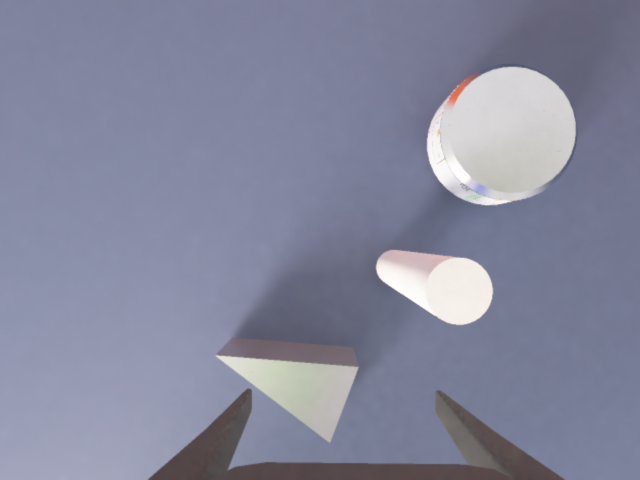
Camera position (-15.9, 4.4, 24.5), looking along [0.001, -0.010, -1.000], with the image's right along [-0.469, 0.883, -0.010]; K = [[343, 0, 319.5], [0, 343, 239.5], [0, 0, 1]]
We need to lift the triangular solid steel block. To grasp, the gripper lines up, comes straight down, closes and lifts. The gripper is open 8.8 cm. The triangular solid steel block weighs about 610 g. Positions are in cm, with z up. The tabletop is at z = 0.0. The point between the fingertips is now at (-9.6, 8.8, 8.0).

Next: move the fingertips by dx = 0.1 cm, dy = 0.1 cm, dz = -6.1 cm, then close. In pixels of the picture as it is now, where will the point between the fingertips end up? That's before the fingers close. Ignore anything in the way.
(338, 359)

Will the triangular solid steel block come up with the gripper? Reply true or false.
false

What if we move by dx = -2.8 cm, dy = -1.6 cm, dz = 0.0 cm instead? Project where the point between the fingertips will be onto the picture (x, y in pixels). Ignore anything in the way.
(341, 333)

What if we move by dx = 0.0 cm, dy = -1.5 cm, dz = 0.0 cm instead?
(315, 385)
